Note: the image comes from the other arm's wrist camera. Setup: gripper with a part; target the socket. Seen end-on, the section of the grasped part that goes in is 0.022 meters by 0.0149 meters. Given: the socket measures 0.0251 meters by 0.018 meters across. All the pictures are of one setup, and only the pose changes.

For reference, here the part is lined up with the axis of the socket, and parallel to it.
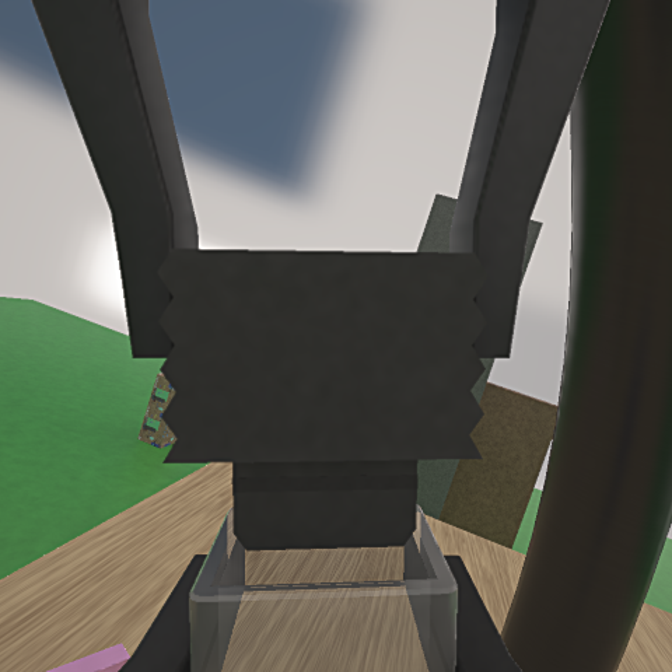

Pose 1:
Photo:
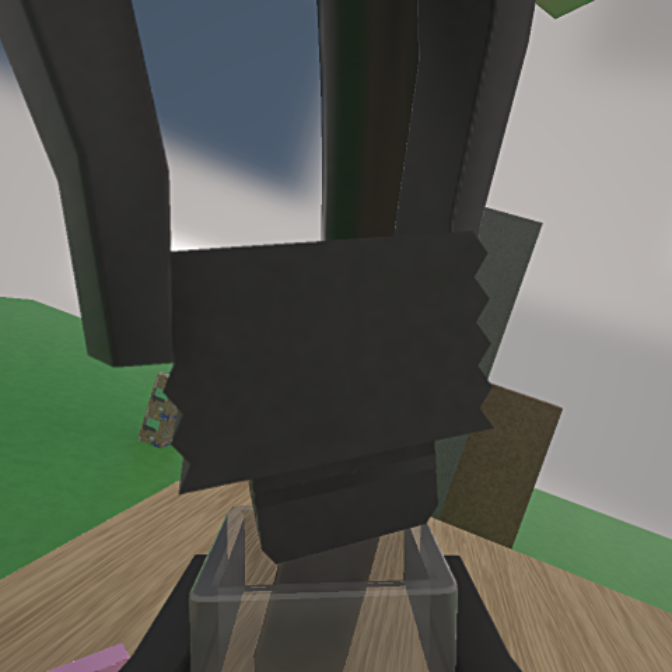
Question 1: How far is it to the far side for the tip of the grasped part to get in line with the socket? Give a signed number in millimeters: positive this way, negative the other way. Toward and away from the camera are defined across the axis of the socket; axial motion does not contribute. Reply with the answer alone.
1

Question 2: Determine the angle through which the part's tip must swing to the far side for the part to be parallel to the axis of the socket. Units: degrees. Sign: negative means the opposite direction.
-4

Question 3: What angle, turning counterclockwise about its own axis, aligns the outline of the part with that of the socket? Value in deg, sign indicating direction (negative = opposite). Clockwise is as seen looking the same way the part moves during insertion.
-14

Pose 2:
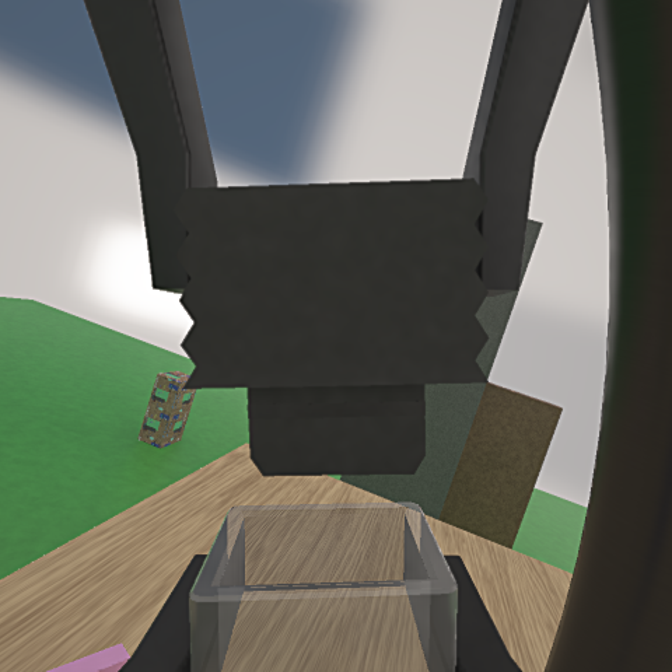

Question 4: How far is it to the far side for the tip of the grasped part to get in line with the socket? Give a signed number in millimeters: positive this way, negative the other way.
-3

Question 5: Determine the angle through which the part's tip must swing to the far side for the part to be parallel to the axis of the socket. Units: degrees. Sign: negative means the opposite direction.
1

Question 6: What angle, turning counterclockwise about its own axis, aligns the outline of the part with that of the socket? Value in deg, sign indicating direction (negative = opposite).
5

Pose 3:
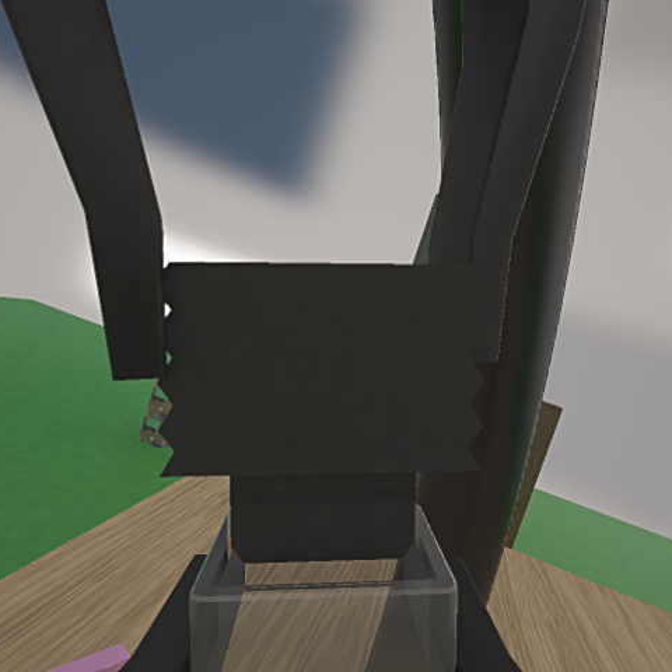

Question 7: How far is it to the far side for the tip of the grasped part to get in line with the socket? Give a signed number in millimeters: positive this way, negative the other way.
0

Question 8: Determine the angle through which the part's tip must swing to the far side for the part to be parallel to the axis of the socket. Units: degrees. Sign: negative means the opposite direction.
0

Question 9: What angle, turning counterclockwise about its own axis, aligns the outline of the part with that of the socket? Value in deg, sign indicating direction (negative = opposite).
0

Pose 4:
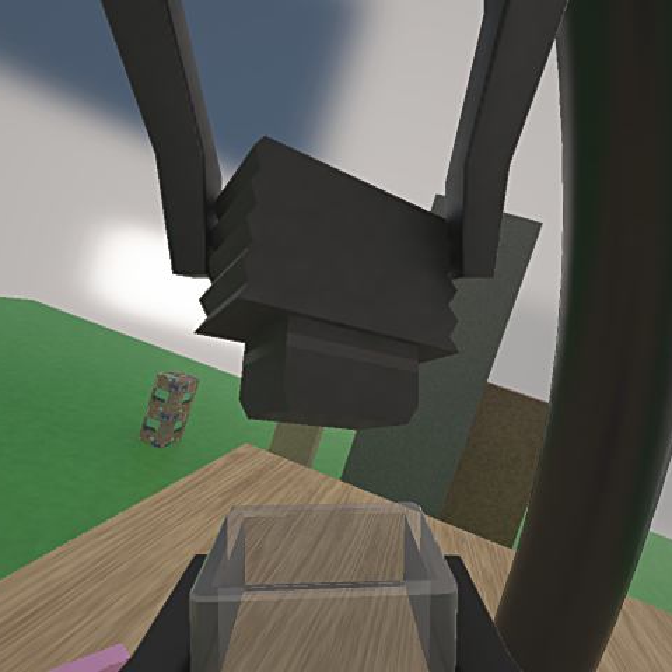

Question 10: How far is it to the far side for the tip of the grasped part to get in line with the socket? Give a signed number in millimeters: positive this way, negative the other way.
-5

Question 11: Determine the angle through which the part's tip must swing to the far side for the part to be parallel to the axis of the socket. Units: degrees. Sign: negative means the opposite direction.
22

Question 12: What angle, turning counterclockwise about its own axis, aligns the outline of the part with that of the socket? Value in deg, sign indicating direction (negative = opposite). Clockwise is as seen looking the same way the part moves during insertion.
-30

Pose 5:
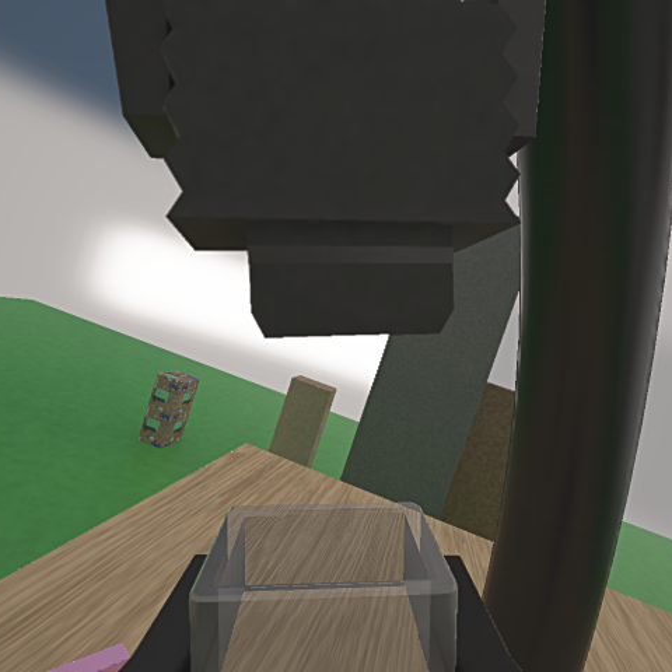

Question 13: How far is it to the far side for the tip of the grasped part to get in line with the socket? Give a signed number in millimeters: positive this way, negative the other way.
5

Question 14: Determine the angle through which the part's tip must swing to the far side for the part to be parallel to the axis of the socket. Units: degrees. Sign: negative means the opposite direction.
4

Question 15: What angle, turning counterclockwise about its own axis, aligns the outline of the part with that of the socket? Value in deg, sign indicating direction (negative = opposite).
-7

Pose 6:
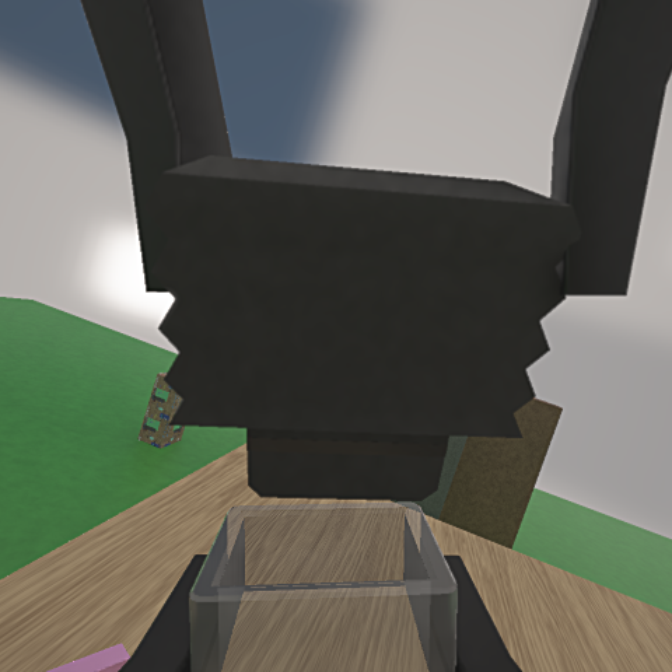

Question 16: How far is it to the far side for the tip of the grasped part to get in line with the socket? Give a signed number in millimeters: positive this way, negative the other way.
1

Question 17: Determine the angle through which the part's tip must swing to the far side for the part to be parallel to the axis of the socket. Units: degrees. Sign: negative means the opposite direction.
-22

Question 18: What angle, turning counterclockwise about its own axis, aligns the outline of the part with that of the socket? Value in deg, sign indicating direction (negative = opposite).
0

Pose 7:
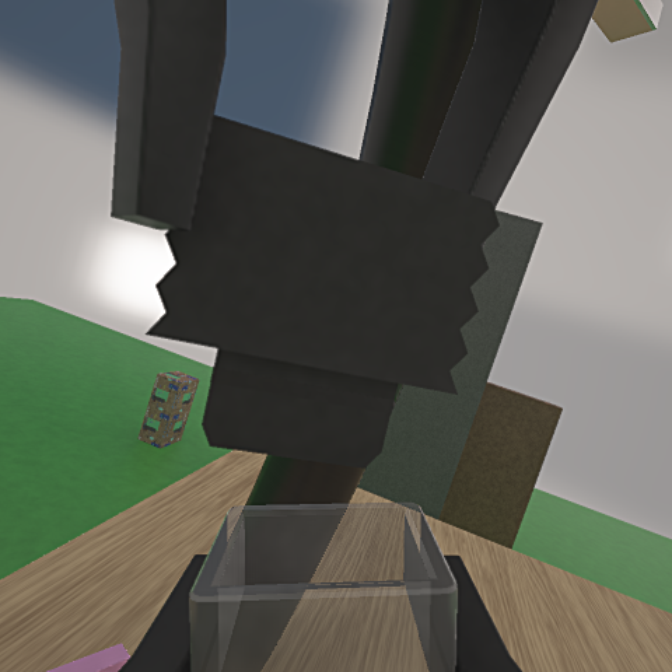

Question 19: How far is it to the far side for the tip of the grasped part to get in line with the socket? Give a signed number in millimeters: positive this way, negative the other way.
-1

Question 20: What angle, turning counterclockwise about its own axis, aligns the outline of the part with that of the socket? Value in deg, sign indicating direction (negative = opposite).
-9
